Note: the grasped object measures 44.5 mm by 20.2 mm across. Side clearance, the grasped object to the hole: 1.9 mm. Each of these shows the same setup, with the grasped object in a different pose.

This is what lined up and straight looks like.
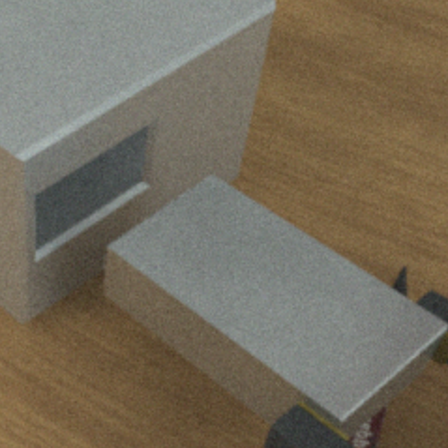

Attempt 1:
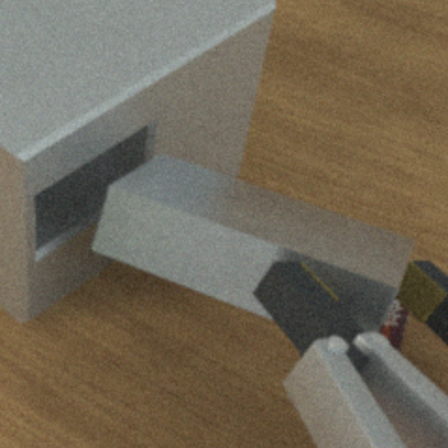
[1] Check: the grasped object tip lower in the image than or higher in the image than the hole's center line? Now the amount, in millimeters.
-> 3 mm higher
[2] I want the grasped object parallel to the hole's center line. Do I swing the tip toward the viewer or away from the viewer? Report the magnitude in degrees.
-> 14.1 degrees away
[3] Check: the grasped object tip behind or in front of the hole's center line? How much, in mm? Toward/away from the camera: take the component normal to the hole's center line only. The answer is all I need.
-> 3 mm in front
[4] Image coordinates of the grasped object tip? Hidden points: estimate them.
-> (126,199)

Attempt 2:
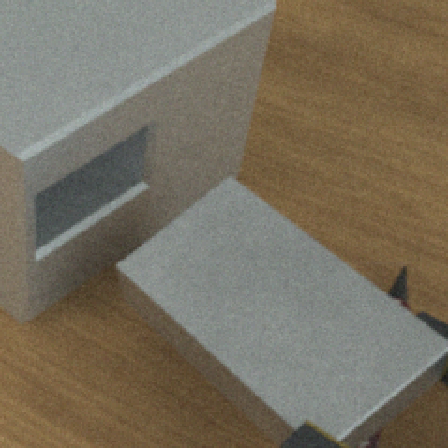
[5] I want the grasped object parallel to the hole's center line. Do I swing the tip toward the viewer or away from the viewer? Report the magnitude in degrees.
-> 3.0 degrees toward
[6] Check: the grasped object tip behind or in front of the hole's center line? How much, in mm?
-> 7 mm behind
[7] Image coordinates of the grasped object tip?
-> (175,239)

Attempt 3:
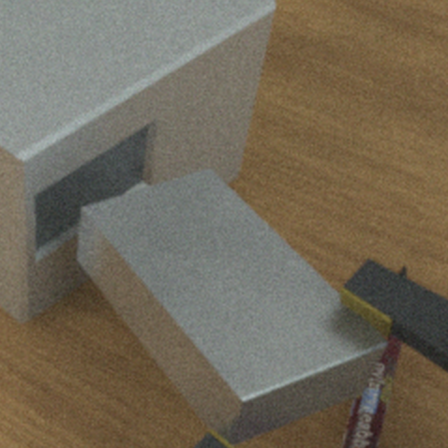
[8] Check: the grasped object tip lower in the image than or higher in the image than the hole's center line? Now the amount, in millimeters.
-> 2 mm higher
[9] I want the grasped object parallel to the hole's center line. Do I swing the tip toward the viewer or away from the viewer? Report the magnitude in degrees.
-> 11.9 degrees toward
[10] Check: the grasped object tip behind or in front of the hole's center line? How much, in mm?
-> 1 mm behind
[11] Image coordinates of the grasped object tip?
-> (141,213)

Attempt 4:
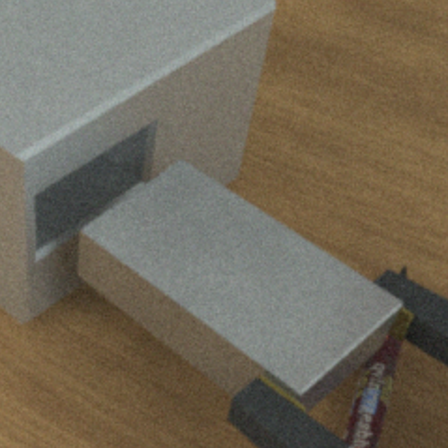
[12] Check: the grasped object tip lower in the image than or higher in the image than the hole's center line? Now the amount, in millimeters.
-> 1 mm lower
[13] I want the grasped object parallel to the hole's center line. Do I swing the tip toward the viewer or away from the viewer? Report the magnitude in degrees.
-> 1.5 degrees away
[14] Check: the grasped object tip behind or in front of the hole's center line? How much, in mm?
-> 5 mm behind
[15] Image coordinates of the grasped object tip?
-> (128,216)

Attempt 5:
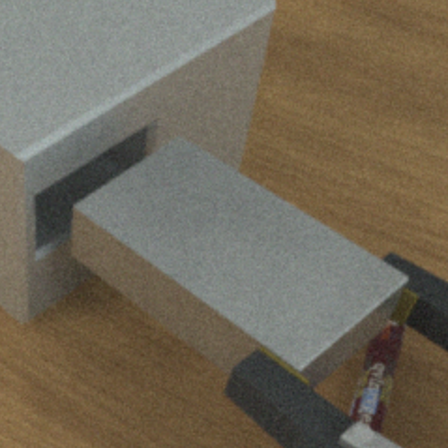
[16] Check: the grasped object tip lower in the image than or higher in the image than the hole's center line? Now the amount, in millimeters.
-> 4 mm higher
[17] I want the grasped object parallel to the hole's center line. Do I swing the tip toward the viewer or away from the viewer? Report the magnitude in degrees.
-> 0.2 degrees toward
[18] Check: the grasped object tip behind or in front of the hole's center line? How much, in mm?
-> 4 mm in front
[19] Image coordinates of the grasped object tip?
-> (124,194)

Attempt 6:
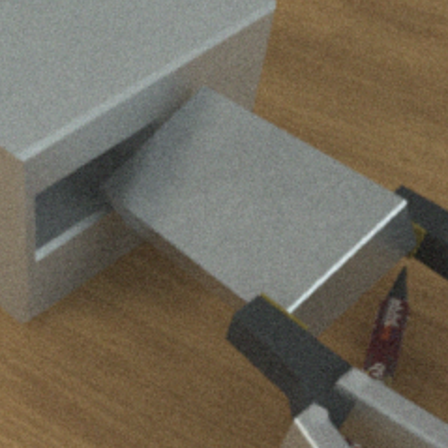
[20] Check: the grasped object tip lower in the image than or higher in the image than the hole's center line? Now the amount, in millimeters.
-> 20 mm higher
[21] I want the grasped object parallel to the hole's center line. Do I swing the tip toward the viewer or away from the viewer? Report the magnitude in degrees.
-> 13.6 degrees toward
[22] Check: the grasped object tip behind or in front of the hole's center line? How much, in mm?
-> 15 mm behind
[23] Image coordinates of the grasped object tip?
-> (161,155)
